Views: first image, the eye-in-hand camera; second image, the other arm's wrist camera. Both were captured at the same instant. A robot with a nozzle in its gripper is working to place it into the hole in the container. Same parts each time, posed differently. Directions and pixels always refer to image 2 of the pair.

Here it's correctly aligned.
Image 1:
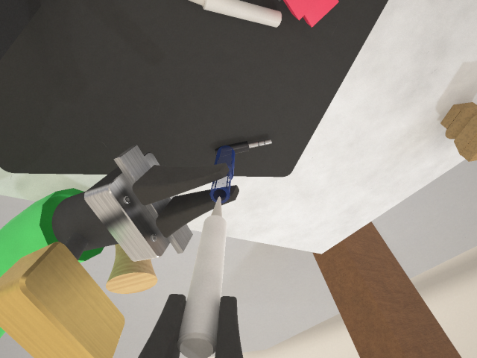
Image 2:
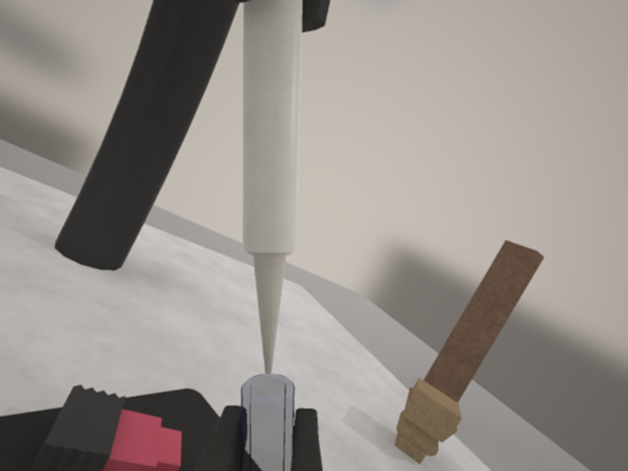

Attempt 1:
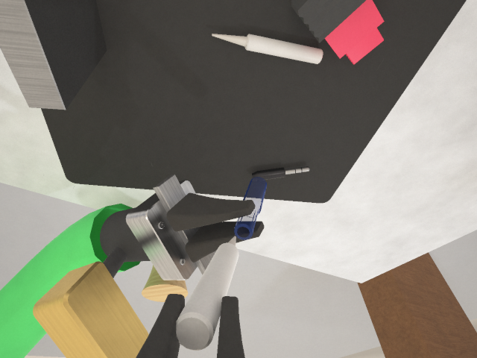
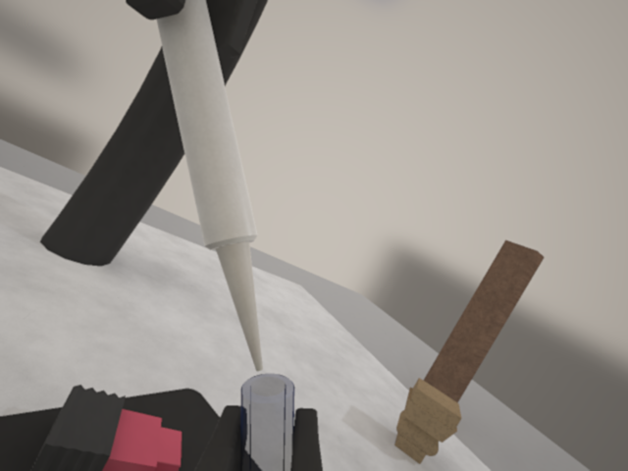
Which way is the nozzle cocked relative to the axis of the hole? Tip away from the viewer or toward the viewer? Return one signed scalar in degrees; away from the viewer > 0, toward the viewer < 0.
-13
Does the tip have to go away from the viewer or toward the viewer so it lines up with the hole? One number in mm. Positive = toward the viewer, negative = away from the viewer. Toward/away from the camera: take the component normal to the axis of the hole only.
-3.7
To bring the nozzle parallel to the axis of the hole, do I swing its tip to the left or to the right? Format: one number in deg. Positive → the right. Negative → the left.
-13
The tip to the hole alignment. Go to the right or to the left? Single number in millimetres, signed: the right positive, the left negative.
1.9

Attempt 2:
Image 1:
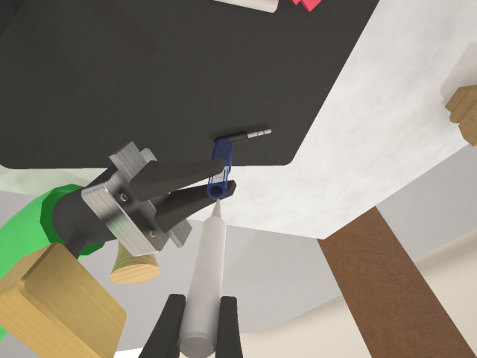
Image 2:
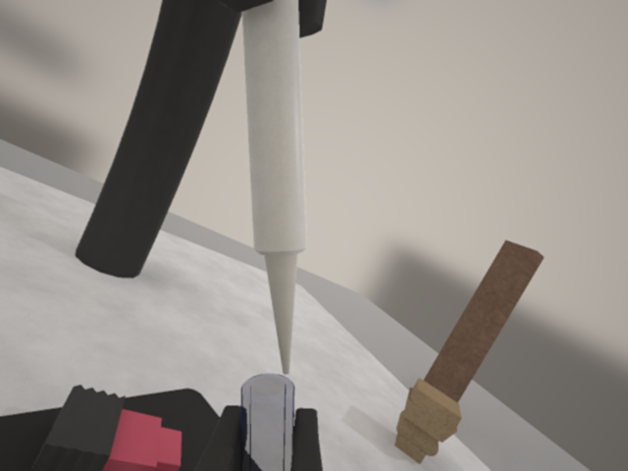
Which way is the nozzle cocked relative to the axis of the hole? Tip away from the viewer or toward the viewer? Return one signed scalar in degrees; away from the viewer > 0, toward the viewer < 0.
-3
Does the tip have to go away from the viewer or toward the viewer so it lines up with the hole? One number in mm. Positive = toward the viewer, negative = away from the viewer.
-0.7
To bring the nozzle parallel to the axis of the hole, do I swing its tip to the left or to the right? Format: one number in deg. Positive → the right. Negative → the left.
-3
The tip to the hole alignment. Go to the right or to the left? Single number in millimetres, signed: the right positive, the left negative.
-4.1

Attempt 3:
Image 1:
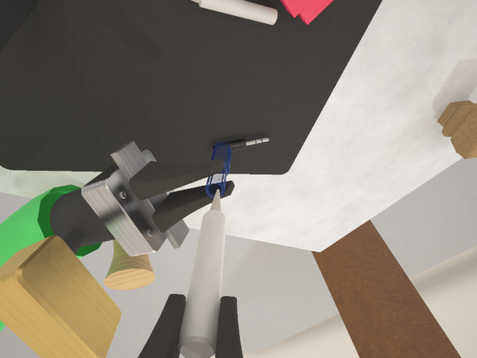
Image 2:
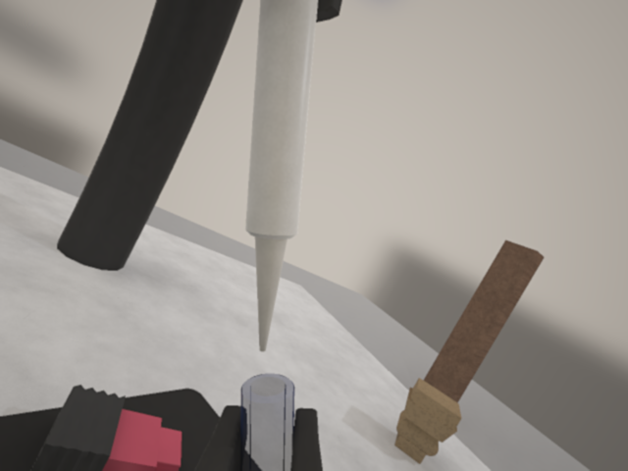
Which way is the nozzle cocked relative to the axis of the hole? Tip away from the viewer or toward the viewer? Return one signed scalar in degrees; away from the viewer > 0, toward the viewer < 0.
2
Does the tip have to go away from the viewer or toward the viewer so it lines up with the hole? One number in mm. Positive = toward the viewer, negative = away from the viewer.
4.0
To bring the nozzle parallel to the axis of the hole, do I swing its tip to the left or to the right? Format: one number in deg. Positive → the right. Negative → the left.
4
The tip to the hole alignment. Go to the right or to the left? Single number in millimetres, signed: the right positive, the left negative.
1.4

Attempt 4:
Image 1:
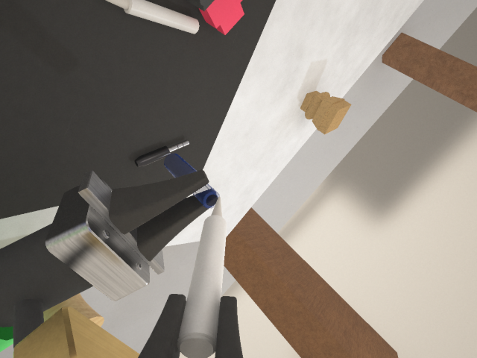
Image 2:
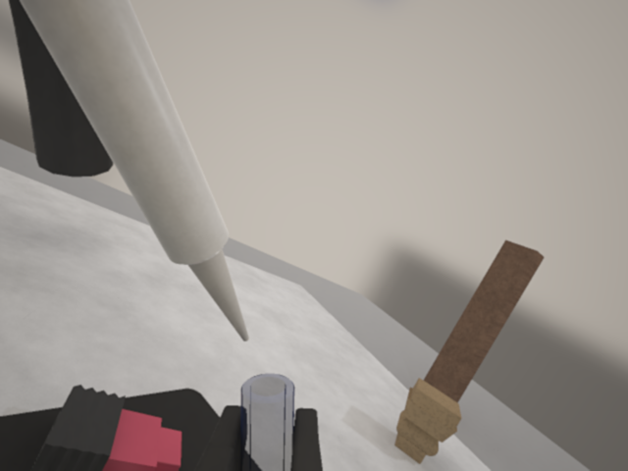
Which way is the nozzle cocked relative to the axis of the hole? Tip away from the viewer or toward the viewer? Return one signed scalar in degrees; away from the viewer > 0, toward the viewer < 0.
27
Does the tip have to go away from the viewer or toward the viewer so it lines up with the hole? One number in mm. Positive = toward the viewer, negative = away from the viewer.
3.9
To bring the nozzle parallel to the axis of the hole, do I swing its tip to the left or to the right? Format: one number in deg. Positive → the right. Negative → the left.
-17
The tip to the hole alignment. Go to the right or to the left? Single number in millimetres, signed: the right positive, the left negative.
5.2

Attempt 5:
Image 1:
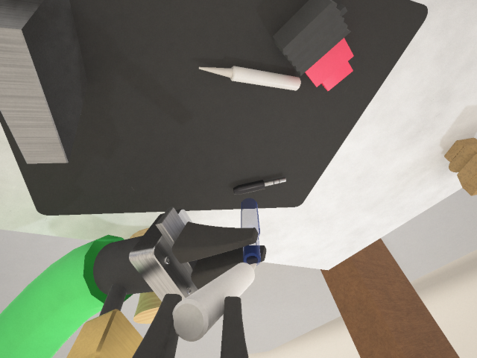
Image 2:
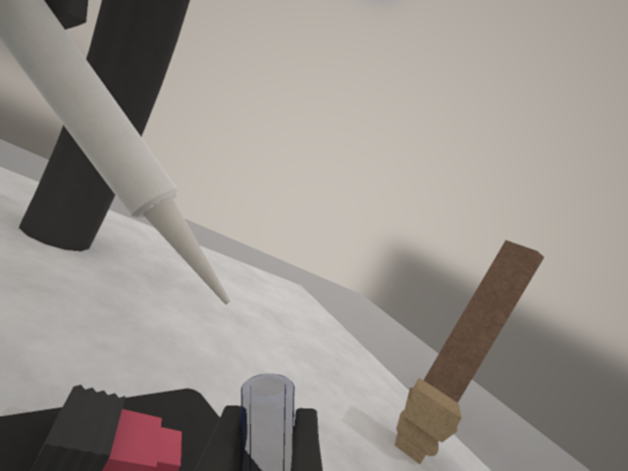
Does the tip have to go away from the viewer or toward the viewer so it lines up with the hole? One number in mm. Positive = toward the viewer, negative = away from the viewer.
7.9
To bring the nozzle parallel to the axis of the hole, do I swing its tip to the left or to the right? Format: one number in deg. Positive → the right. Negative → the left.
-34
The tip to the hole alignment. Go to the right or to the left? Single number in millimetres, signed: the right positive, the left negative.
9.4
